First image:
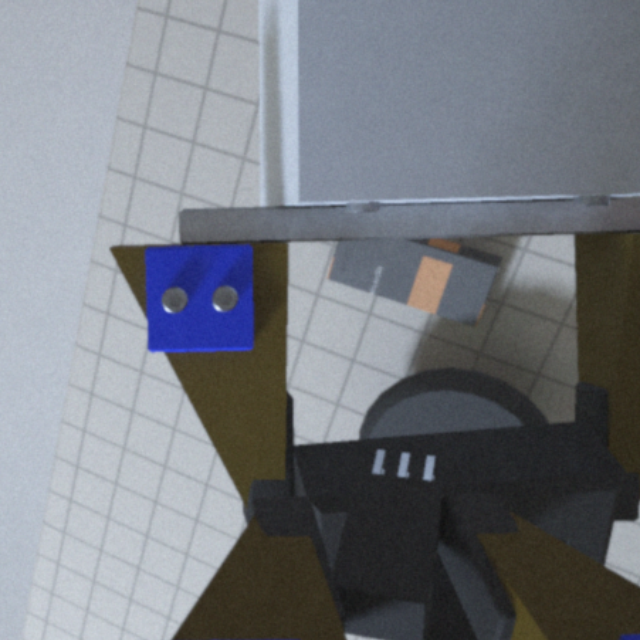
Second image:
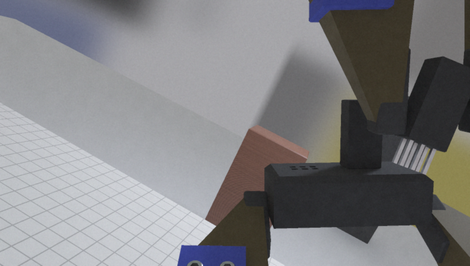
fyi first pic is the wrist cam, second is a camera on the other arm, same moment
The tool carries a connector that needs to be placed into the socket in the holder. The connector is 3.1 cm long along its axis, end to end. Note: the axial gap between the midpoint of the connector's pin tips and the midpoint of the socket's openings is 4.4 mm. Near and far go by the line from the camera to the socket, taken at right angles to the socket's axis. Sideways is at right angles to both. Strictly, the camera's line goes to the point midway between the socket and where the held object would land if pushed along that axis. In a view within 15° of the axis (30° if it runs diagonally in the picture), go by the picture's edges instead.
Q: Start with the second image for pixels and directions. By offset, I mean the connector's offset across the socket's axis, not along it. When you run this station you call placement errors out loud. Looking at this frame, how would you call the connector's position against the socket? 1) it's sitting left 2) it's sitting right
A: 2

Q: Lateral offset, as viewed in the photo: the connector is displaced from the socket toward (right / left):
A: Right

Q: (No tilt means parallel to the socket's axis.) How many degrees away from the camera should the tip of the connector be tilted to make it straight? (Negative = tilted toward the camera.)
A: 8°

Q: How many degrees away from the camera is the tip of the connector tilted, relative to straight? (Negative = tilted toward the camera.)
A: -8°

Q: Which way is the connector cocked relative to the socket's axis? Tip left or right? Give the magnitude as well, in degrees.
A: Left, 20°

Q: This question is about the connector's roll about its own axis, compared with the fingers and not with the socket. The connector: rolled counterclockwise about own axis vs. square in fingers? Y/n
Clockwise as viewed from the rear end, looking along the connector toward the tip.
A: Yes

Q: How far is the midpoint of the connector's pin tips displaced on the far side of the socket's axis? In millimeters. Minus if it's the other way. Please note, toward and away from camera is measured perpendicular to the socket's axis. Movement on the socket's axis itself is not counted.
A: -14.5

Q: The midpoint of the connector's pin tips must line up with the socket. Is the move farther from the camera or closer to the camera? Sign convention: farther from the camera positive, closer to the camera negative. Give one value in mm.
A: 14.5
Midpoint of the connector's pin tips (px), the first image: (405, 465)
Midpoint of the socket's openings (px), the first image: (538, 554)
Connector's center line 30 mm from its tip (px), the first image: (377, 615)
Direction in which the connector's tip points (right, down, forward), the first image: [0.35, -0.51, 0.78]
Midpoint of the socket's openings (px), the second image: (303, 167)
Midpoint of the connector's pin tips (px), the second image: (408, 168)
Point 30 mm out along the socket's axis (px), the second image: (304, 79)
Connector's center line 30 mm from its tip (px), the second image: (451, 66)
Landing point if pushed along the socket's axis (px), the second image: (407, 183)
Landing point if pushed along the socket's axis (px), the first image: (397, 447)

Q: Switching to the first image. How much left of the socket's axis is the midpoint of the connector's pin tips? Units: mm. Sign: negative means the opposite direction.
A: 11.7

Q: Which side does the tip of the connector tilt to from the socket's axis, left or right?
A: Right

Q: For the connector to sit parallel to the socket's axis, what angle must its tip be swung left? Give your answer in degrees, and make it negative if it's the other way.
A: 20
